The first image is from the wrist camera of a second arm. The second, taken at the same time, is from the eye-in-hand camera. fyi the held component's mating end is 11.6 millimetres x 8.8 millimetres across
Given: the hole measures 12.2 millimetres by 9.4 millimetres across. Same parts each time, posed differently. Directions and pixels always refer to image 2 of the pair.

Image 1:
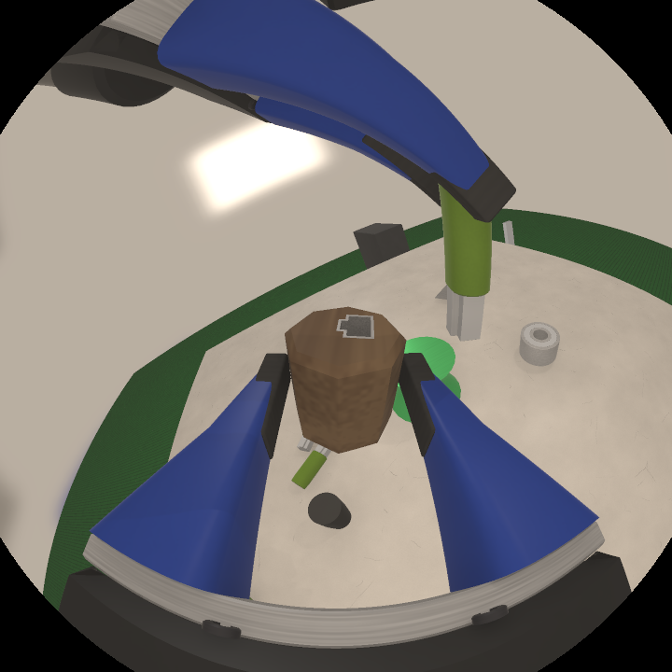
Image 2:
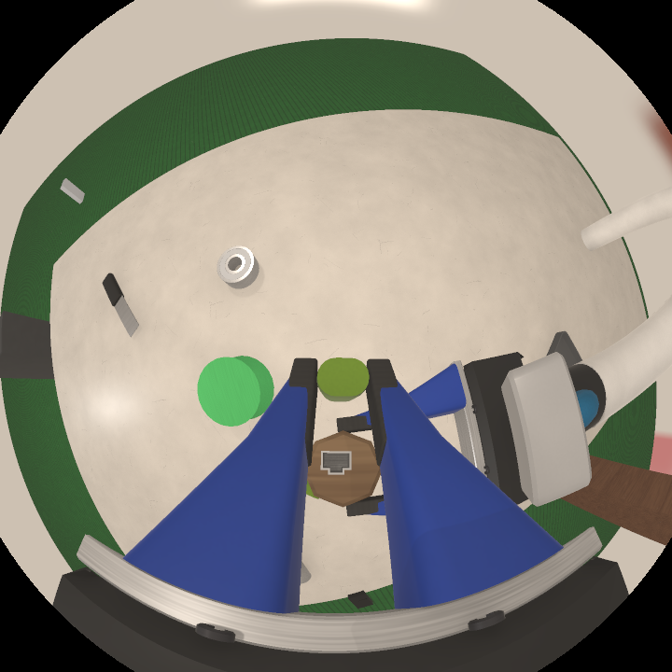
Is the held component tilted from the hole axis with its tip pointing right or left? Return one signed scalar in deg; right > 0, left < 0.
0

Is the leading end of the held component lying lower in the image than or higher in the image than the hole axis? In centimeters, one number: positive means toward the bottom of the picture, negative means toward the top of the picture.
-3.4

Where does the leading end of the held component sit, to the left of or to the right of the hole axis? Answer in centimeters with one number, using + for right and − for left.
0.1
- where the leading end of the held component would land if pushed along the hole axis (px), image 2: [339, 391]

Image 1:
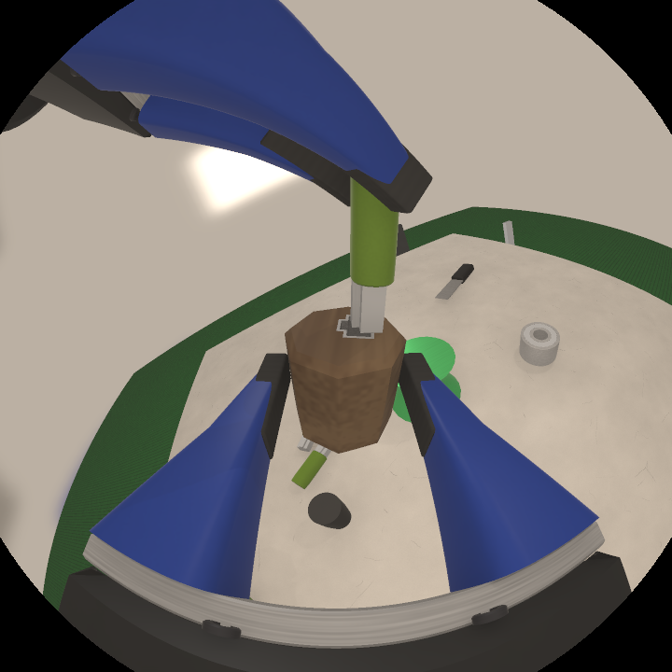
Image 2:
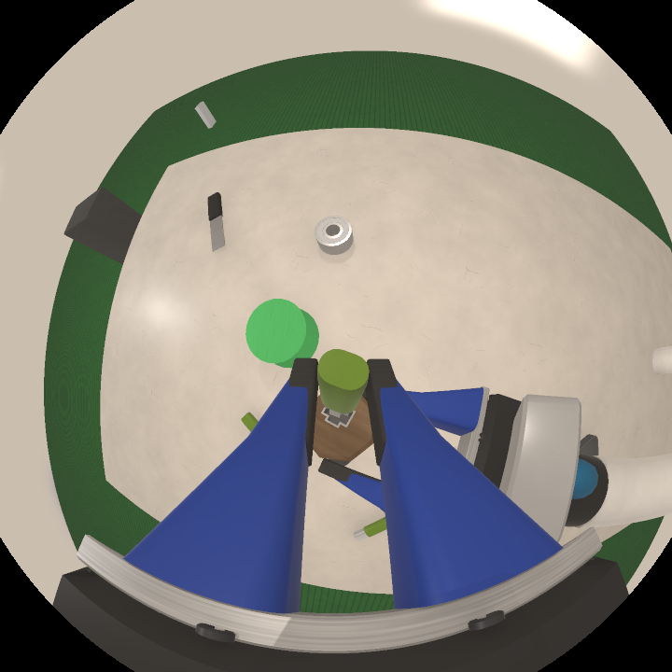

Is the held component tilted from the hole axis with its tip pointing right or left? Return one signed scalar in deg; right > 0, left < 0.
0

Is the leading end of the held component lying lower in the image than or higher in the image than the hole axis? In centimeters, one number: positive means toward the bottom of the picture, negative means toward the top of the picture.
-0.3

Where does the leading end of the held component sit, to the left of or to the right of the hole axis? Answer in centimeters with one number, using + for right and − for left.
0.0
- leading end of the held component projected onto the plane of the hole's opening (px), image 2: [338, 405]
